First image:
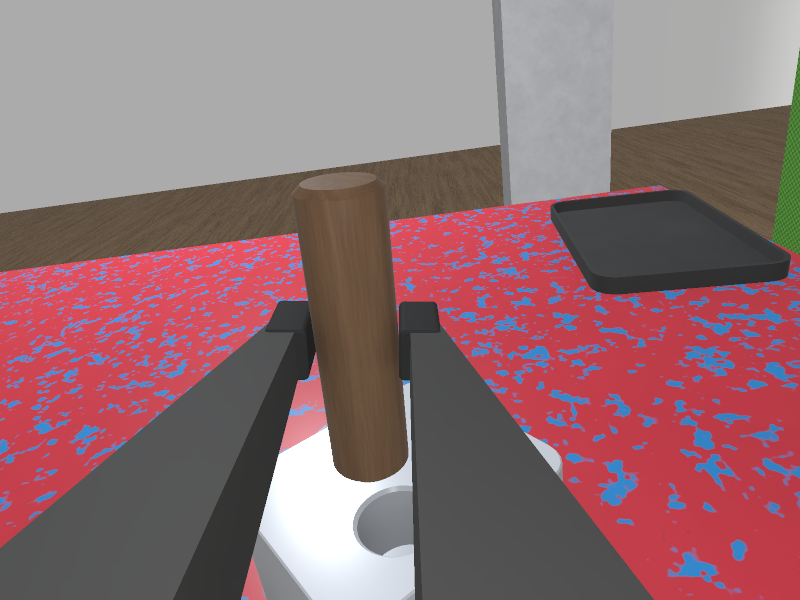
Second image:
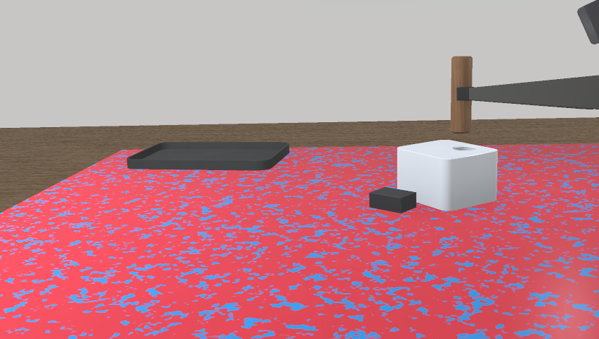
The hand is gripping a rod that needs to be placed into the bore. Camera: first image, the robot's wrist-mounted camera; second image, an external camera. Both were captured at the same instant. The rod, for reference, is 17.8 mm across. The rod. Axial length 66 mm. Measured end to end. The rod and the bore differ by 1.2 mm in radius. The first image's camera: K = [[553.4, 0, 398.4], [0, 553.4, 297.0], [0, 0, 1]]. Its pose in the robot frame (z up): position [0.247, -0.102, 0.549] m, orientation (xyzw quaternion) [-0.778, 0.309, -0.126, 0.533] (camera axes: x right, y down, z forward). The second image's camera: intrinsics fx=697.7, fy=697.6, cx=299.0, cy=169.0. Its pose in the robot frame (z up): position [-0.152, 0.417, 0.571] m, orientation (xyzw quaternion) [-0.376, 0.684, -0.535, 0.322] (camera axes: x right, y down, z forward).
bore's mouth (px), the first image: (398, 518)
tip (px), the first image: (371, 460)
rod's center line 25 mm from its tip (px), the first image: (360, 369)
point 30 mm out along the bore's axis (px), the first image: (379, 415)
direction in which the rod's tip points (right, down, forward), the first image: [0.07, 0.91, 0.41]
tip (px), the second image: (460, 132)
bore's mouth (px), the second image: (465, 148)
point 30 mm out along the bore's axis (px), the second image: (465, 114)
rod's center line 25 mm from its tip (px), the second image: (461, 104)
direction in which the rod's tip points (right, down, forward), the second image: [0.02, 0.99, 0.16]
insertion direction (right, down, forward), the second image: [0.04, 0.97, 0.22]
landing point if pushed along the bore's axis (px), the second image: (460, 149)
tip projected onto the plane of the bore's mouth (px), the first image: (380, 507)
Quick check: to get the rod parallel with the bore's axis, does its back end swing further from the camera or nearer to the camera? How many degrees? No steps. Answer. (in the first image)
1 deg further
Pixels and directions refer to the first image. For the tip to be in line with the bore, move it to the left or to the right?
right
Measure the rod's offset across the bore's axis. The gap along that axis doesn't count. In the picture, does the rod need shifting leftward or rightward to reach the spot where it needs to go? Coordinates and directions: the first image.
It needs shifting rightward.
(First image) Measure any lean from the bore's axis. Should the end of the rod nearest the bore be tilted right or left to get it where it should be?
right
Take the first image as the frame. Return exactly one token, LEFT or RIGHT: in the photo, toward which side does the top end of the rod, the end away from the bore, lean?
RIGHT
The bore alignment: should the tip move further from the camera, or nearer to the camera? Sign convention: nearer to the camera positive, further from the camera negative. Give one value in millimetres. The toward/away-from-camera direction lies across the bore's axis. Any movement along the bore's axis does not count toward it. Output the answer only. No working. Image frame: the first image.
+4.9
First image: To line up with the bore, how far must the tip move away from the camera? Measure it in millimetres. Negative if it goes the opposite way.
-4.9
